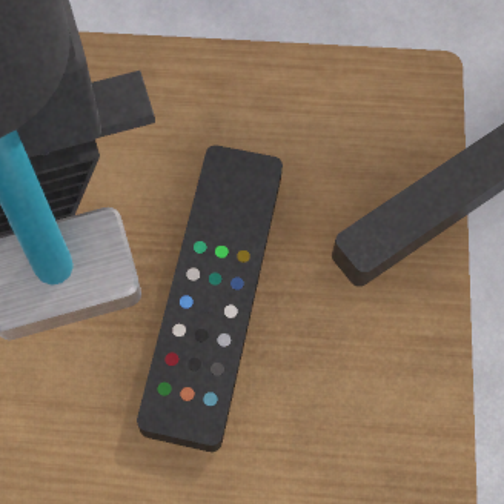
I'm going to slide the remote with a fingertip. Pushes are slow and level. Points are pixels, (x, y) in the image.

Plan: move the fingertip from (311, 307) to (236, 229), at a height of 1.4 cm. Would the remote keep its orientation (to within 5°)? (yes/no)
no
